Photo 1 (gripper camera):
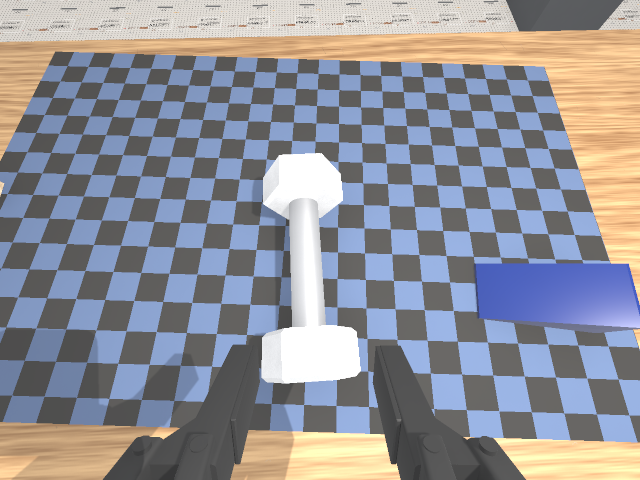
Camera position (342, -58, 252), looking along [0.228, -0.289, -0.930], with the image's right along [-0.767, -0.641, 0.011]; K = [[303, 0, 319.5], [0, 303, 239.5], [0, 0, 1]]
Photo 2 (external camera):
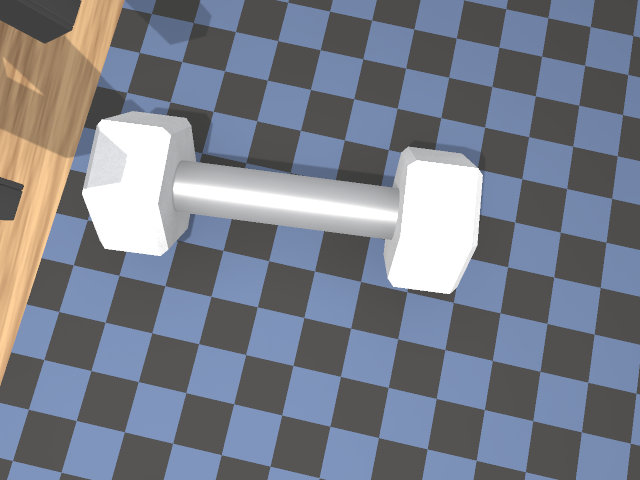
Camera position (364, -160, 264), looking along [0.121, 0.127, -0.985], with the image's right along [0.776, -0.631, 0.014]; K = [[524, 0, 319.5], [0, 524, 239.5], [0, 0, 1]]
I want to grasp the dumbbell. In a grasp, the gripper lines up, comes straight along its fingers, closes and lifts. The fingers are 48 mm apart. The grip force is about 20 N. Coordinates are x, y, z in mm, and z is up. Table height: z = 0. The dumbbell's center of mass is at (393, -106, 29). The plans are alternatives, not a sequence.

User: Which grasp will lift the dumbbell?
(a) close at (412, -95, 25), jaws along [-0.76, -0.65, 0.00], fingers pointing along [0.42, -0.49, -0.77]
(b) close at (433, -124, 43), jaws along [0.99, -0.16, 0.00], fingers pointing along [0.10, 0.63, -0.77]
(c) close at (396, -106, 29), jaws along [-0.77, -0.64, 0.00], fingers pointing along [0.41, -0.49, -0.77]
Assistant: (c)

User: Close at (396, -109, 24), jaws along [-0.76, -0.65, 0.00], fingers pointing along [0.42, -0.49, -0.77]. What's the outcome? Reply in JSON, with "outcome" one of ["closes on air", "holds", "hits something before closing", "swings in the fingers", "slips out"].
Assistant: {"outcome": "holds"}

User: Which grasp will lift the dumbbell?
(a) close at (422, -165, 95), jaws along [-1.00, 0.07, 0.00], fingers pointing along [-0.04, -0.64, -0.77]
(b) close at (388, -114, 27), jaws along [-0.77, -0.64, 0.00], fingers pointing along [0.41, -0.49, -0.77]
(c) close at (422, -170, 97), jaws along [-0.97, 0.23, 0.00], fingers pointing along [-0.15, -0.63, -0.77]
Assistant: (b)
